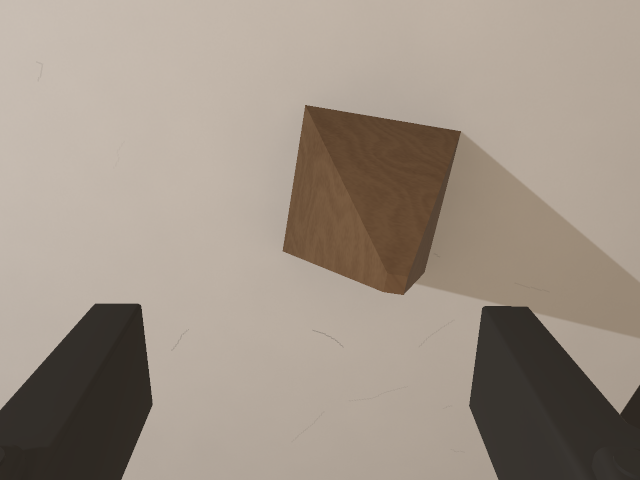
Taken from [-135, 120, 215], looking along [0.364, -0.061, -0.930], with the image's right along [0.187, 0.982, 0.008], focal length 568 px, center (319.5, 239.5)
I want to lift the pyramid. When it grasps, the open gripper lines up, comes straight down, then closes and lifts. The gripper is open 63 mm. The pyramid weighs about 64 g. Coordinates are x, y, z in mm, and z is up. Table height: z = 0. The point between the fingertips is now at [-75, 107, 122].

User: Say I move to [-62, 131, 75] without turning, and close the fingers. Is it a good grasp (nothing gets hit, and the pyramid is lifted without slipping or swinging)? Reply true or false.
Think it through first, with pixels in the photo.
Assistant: Open fingertips: [291, 286] and [520, 288]
Their height above the table: 75 mm
Way in: clear.
The fingers overlap it by 6 mm from their tips.
Width at the pads: 11 mm
Once gripped, the pads press on it about 20° from head-on.
Weight: about 64 g
Center of mass: [373, 211], 0 mm horizontally from the middle of where it's gripped
The pads can hold that.
Answer: true
